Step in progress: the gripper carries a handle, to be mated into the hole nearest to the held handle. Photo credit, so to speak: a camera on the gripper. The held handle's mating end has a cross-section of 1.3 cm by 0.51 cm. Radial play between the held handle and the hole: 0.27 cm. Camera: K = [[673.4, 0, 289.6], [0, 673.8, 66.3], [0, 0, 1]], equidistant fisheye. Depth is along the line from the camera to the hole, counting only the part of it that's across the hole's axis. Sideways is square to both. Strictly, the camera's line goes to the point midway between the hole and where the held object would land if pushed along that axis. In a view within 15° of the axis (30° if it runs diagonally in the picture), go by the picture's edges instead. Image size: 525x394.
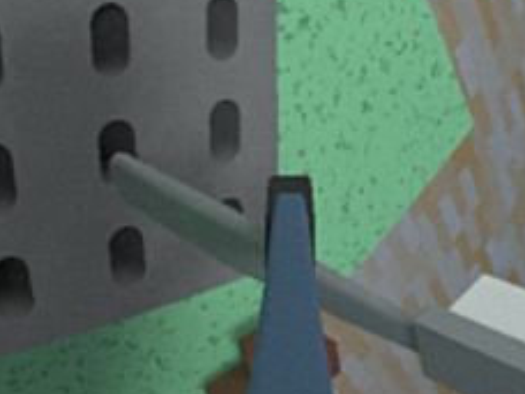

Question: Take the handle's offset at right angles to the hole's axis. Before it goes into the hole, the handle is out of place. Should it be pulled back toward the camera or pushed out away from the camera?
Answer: Pushed out
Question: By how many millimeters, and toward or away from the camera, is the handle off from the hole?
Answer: 3.3 mm toward the camera.
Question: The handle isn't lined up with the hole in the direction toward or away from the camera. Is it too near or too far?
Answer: Too near
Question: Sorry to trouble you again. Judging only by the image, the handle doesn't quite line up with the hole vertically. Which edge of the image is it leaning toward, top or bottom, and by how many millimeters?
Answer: Bottom, 4.0 mm
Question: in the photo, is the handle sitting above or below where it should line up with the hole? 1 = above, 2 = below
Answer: 2
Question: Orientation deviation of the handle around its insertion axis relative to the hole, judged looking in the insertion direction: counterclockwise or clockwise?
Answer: counterclockwise
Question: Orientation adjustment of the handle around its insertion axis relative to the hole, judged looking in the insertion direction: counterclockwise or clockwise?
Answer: clockwise
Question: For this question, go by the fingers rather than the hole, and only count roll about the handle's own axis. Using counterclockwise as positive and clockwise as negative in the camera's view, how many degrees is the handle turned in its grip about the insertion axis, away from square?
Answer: +16°
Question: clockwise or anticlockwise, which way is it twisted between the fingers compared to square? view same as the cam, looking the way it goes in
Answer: anticlockwise
